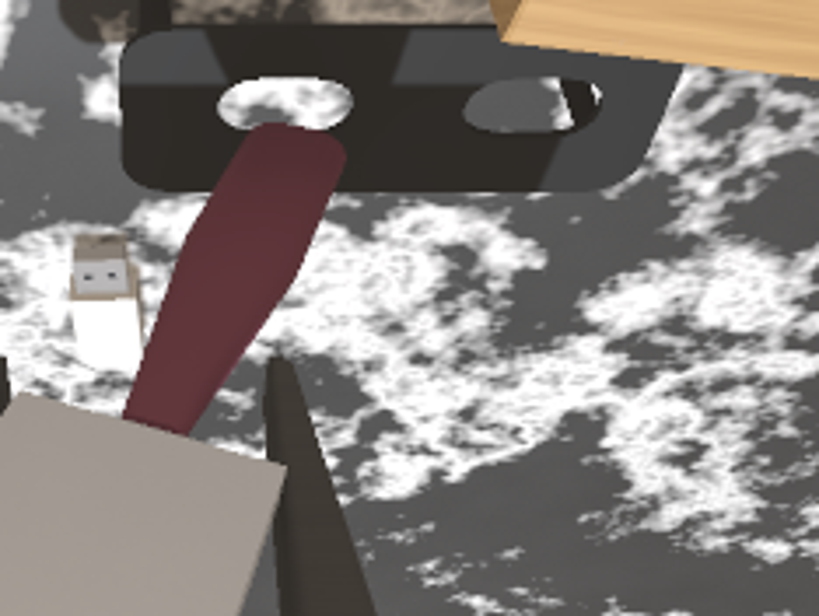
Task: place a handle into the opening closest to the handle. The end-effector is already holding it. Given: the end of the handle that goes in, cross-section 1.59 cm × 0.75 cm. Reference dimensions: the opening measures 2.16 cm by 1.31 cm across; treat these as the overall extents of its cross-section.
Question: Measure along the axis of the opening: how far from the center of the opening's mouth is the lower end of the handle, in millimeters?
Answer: 2.0 mm
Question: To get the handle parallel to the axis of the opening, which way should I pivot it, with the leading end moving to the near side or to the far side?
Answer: near side
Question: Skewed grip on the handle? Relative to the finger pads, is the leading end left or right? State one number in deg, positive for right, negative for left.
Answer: +19
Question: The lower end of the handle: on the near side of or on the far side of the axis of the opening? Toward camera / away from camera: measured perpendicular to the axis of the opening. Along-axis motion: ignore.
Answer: far side
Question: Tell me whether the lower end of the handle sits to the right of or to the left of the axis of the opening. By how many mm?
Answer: 1.8 mm right
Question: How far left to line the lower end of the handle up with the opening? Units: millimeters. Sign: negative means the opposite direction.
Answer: +1.8
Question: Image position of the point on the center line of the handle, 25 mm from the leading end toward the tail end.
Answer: [261, 215]
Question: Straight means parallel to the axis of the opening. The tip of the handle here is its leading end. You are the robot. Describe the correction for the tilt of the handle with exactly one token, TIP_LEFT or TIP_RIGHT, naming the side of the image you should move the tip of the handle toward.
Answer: TIP_LEFT
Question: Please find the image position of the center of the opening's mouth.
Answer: [285, 109]
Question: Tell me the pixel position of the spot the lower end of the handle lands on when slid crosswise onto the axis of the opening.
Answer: [286, 118]
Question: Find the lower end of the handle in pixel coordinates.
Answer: [301, 138]
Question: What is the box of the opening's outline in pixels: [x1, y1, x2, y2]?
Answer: [218, 79, 354, 137]
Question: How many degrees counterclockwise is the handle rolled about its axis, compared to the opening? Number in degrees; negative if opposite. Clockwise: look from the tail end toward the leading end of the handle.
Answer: 0
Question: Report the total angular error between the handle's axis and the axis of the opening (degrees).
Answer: 27
